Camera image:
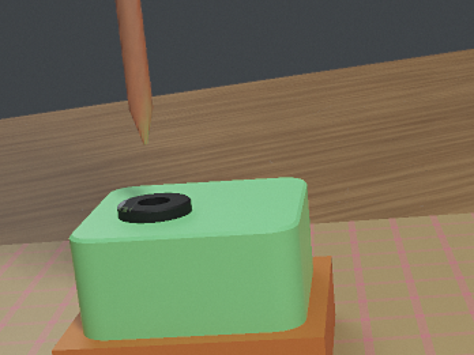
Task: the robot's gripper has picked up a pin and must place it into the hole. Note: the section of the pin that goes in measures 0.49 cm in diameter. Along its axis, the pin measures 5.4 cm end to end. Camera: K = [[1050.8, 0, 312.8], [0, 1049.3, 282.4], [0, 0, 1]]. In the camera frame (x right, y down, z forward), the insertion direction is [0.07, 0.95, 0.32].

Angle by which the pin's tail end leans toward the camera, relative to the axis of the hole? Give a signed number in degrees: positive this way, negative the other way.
0
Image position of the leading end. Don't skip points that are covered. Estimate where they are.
[145, 144]
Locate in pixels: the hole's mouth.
[153, 201]
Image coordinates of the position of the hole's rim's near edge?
[154, 205]
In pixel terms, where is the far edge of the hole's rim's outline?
[153, 197]
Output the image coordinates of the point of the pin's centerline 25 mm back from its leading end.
[130, 18]
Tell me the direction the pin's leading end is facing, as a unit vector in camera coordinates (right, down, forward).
[0.07, 0.95, 0.32]
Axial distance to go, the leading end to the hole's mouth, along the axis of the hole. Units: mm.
11.6 mm
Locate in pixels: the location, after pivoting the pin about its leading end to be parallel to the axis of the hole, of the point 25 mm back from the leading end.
[130, 18]
